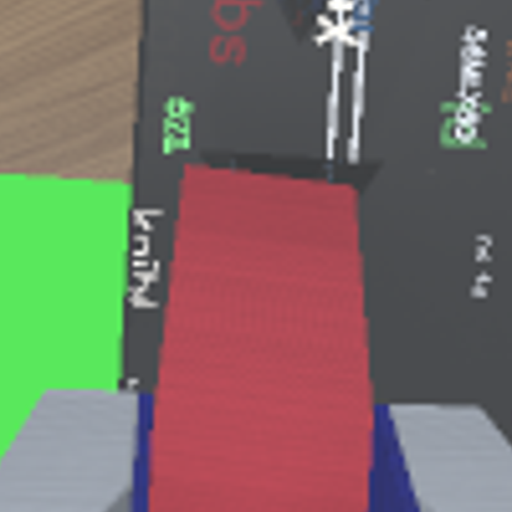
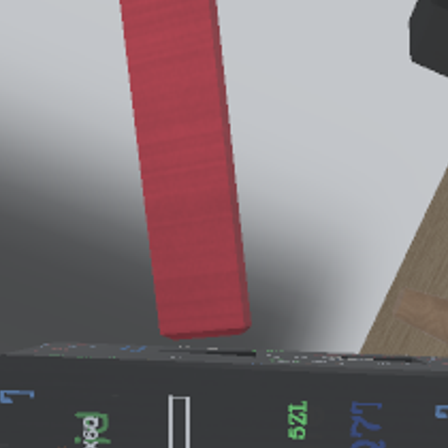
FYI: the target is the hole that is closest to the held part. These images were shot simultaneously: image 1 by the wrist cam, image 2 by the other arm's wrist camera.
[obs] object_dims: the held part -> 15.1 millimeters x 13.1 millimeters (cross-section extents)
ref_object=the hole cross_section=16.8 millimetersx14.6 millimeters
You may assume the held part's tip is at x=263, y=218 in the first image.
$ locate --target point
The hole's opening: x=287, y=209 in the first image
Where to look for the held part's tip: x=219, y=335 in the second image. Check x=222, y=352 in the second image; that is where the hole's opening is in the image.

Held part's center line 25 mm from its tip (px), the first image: x=260, y=311
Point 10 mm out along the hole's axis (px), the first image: x=289, y=228
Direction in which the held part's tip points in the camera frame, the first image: [0.03, -0.37, 0.93]
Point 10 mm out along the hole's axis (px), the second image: x=224, y=283
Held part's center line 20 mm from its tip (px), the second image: x=204, y=198
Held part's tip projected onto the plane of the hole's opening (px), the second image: x=219, y=351
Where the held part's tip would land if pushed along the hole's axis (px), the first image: x=262, y=214

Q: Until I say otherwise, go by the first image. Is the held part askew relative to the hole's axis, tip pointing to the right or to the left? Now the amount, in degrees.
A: 1.0° right

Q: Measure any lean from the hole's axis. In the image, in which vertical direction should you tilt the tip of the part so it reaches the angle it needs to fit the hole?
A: Down

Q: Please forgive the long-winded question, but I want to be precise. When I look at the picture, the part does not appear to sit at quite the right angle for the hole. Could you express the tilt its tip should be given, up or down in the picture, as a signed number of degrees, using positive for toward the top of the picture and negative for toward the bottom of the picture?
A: -7.7°

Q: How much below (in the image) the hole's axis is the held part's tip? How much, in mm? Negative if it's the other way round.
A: 0.5
